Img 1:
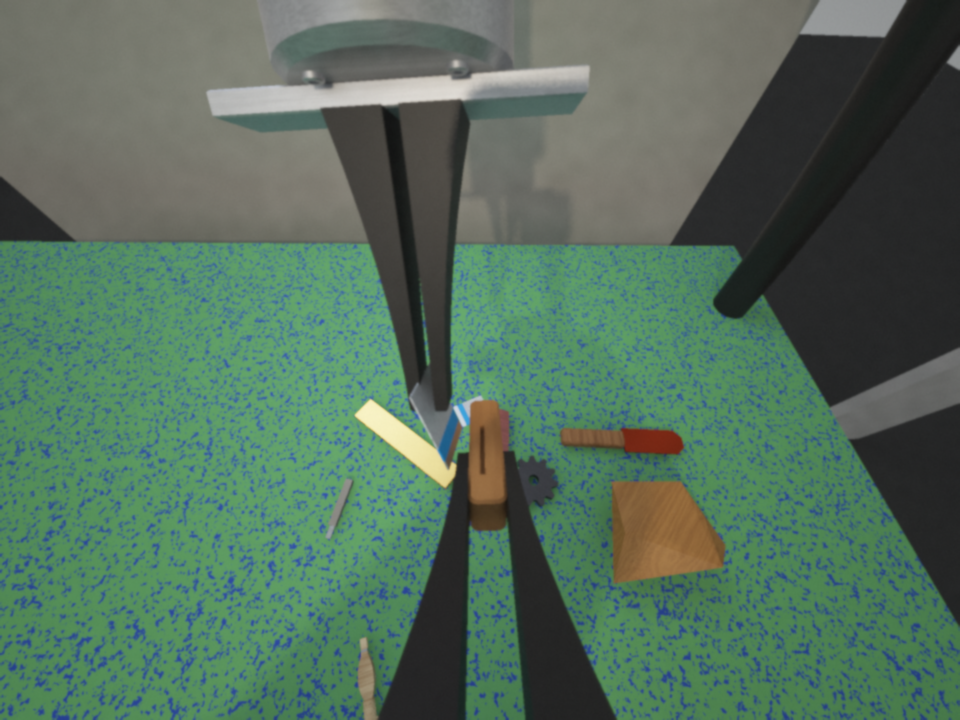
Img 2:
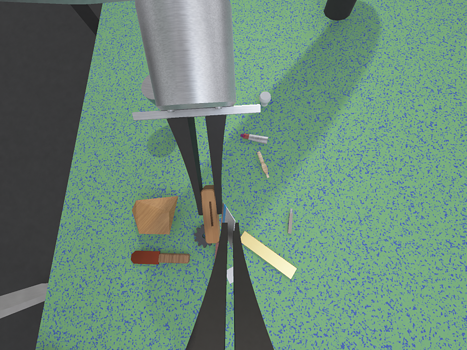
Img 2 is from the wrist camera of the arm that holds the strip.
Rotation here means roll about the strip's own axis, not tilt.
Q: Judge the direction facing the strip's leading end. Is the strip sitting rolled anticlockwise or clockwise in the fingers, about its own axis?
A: Anticlockwise

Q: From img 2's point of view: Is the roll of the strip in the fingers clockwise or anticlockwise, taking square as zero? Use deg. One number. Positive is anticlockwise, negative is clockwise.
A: -5.3
